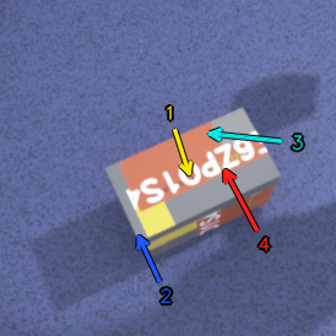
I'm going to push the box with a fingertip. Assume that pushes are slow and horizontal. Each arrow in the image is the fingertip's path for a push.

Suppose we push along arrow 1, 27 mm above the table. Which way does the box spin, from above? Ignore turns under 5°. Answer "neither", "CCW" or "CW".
neither

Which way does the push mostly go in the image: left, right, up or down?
down

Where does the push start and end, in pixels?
From (175, 130) to (189, 173)
